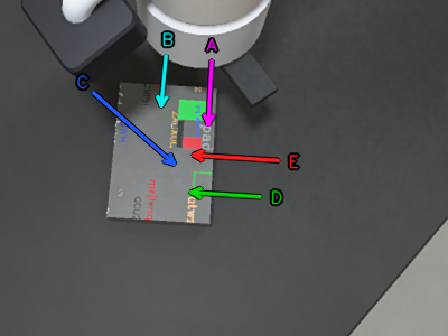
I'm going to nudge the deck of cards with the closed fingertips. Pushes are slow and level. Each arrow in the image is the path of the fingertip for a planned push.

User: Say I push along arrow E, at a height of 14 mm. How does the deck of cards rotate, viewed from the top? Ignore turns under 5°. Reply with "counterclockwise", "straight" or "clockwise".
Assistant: straight
